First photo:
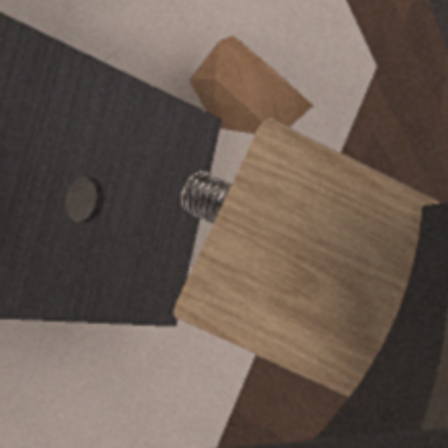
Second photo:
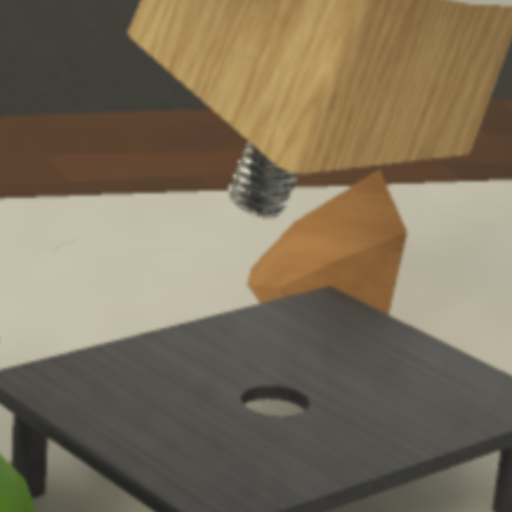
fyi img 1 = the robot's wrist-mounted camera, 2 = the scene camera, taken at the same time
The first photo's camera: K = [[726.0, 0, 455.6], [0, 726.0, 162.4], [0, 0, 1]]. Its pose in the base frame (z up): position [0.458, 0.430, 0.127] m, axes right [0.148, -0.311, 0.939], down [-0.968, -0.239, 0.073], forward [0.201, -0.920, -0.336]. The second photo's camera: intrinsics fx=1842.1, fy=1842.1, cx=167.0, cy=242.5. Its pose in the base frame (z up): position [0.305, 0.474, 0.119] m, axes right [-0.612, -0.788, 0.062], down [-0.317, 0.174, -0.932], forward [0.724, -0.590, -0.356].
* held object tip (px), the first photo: (194, 190)
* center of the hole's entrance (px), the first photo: (85, 199)
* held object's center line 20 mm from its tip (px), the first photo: (285, 234)
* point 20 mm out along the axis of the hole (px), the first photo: (167, 209)
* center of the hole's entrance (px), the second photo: (275, 400)
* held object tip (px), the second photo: (255, 202)
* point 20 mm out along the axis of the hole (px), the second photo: (287, 263)
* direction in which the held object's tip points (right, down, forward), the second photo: [-0.31, 0.82, 0.49]
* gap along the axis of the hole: 27.9 mm
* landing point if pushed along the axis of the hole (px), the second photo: (239, 395)
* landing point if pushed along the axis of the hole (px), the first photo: (76, 178)

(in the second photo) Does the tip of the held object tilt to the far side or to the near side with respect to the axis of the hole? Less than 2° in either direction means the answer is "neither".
far side

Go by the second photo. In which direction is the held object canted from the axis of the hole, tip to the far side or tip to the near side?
far side

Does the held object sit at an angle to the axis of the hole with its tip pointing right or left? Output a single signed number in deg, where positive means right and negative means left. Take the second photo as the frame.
-15

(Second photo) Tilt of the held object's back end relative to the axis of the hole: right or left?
right

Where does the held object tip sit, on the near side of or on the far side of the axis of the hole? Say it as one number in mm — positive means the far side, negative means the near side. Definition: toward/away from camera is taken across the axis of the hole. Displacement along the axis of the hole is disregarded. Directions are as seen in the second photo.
0.4

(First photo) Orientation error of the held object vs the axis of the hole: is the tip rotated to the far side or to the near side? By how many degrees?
4° to the near side

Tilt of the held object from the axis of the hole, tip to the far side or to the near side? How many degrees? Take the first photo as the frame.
4° to the near side
